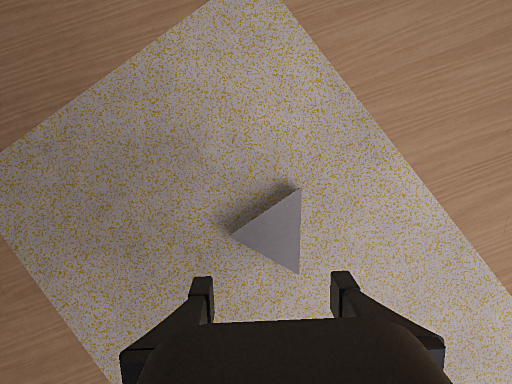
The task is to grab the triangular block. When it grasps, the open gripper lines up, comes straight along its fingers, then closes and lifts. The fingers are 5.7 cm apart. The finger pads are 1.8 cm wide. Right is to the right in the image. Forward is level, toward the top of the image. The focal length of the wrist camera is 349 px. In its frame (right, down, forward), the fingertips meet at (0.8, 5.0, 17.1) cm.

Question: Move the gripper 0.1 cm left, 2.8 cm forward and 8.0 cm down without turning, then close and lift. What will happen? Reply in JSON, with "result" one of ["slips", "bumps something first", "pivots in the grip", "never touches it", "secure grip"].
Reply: {"result": "secure grip"}

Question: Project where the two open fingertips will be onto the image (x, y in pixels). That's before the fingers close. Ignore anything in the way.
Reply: (223, 228) and (302, 225)

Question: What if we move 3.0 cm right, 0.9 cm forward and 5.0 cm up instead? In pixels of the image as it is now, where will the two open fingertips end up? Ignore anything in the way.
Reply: (285, 304) and (447, 297)

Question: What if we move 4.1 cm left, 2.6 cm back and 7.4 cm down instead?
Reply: (165, 306) and (247, 303)
